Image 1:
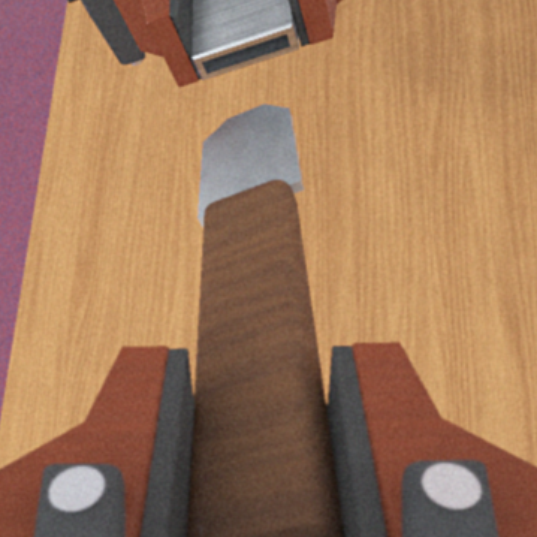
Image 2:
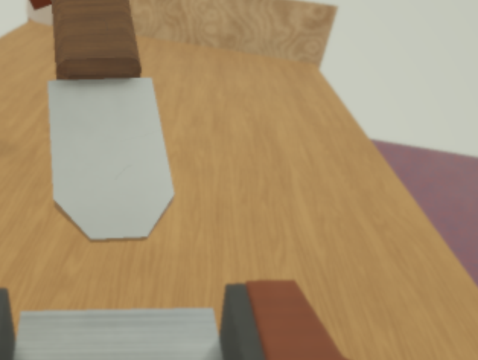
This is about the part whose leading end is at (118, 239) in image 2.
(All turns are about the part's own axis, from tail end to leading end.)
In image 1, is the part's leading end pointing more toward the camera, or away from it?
away

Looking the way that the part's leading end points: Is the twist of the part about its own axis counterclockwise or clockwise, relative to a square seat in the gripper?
counterclockwise

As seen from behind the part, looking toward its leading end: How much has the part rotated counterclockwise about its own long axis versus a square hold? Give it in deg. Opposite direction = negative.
20

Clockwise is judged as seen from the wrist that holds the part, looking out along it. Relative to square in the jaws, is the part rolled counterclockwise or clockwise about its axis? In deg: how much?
counterclockwise, 20°
